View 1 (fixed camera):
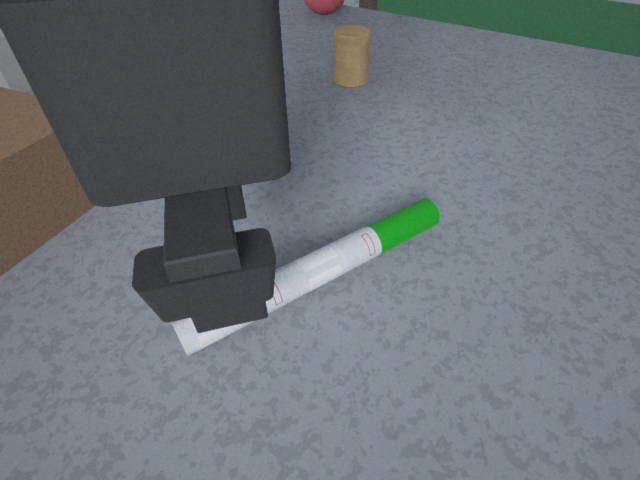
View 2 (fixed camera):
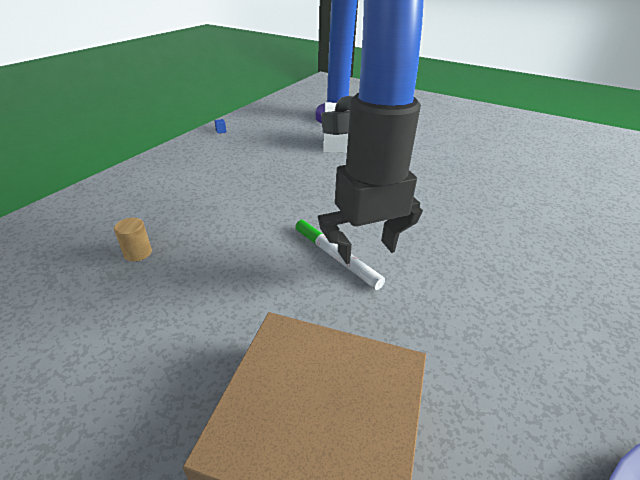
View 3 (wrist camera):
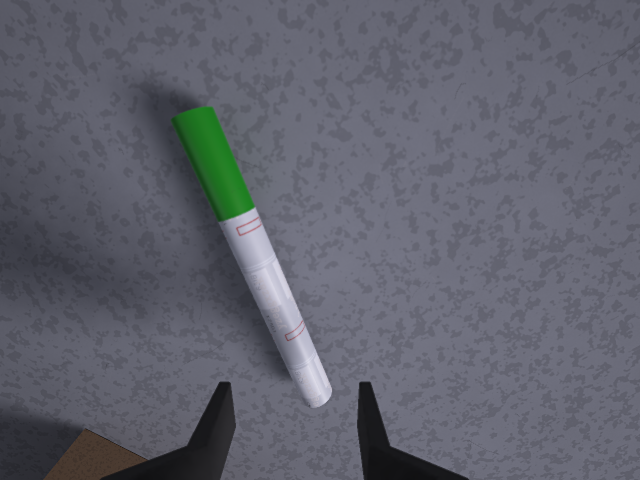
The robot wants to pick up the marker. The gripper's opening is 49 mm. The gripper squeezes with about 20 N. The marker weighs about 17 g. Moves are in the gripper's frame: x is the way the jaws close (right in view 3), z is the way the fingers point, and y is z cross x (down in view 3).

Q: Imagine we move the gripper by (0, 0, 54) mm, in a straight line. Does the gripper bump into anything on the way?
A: Yes.
